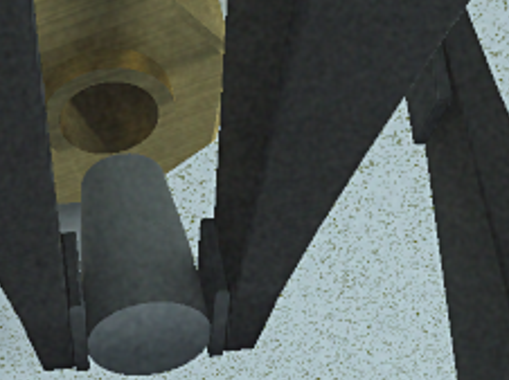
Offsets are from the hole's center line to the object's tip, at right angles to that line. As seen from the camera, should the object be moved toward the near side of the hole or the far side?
far

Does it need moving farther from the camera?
Yes.

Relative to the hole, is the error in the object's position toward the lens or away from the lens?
Toward the lens

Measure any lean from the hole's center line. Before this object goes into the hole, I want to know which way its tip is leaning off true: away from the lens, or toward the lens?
Away from the lens

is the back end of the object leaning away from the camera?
no

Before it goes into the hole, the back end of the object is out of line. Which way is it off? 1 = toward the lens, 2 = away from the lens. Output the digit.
1
